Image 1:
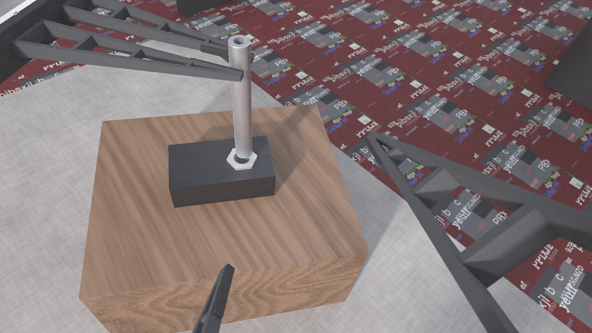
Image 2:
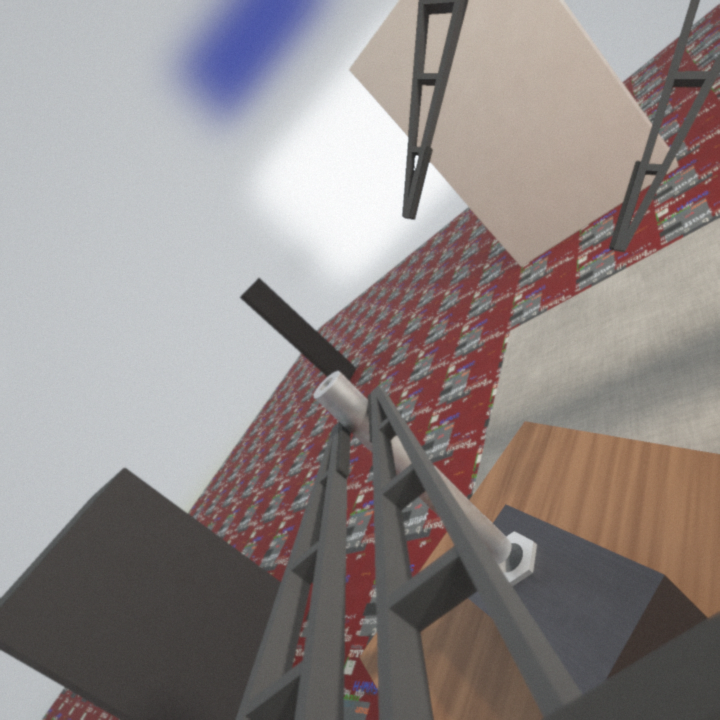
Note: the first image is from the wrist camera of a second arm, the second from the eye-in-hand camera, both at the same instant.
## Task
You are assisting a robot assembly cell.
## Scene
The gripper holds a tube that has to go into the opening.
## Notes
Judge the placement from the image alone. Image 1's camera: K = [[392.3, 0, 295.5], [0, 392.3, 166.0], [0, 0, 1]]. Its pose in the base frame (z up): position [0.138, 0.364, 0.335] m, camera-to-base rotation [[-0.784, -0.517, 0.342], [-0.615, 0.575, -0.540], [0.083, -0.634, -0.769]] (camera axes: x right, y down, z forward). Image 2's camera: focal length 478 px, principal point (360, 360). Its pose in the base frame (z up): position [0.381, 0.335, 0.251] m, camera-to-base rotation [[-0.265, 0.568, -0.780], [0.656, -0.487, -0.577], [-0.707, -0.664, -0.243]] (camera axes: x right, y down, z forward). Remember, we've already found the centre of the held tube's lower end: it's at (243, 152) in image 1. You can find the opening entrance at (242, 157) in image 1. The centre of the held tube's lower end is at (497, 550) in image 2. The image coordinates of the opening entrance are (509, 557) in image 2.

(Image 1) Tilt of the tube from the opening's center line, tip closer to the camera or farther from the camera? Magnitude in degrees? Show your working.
Tip at (243, 152)
50 mm back along its center line: (241, 100)
If it were straight, that would be at (242, 98)
The difference has a component of 2.0 px closer to the camera
At about 1.09 px/mm, that's 2.0 / 1.09 = 1.8 mm
Its rear end leans asin(1.8 / 50) = 2° that way, so its tip points farther from the camera
So: 2° farther

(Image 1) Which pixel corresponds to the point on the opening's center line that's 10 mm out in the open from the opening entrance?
(241, 148)

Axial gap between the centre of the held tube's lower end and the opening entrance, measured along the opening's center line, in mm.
4.6 mm

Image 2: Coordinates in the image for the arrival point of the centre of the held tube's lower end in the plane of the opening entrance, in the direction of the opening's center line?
(505, 557)

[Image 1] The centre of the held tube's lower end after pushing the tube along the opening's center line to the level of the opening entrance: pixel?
(244, 156)

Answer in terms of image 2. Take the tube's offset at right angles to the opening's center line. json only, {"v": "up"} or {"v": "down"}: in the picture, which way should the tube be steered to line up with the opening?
{"v": "up"}

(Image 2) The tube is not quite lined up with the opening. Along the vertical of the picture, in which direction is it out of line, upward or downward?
Downward
